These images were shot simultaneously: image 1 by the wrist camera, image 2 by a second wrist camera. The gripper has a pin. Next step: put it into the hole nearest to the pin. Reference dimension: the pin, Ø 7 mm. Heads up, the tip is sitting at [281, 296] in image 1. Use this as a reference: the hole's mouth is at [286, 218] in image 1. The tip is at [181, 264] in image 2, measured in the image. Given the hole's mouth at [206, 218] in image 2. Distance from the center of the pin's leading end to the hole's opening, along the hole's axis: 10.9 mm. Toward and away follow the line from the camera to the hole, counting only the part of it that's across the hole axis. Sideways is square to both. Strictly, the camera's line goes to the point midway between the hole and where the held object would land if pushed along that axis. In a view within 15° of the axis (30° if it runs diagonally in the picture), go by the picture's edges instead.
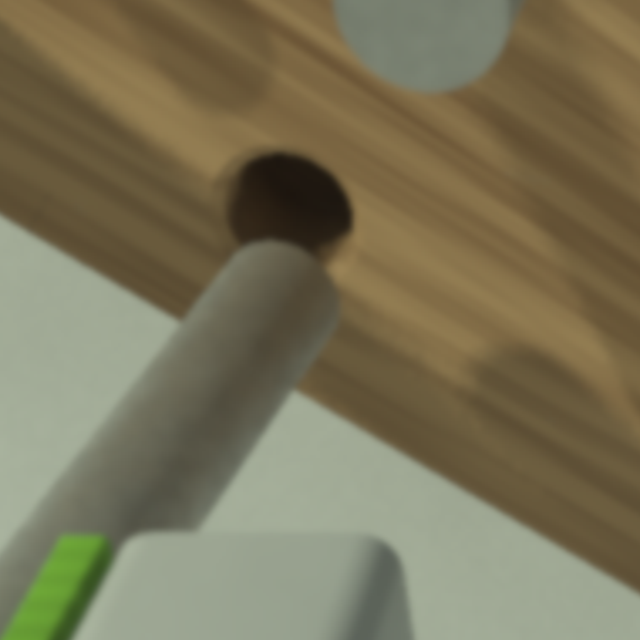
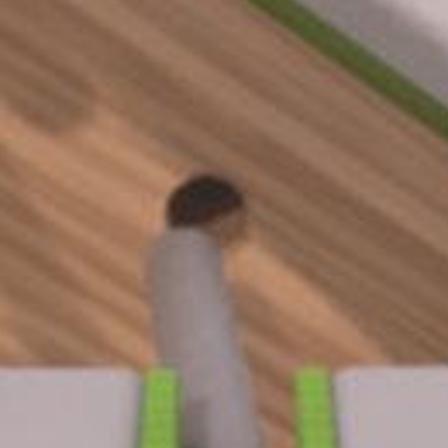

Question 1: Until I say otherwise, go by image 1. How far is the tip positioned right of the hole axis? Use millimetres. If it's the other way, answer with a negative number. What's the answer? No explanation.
2
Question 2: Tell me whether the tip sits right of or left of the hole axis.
Right
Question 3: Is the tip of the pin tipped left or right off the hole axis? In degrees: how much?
3.7° right
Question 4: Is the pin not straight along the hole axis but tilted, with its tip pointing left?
No
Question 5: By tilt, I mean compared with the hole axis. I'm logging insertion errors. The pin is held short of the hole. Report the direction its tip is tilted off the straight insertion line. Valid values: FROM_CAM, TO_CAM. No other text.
TO_CAM
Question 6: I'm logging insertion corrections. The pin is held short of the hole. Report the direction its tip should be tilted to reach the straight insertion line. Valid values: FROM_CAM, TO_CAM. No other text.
FROM_CAM
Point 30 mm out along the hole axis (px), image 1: [158, 436]
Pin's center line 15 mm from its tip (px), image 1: [192, 419]
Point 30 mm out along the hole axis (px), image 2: [202, 371]
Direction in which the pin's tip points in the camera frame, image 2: [-0.12, -0.48, 0.87]
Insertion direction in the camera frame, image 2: [-0.02, -0.52, 0.85]
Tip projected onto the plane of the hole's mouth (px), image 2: [184, 214]
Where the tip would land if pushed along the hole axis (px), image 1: [320, 225]
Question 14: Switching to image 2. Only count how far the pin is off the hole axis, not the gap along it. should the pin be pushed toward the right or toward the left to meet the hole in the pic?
toward the right
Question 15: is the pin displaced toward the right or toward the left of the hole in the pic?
toward the left
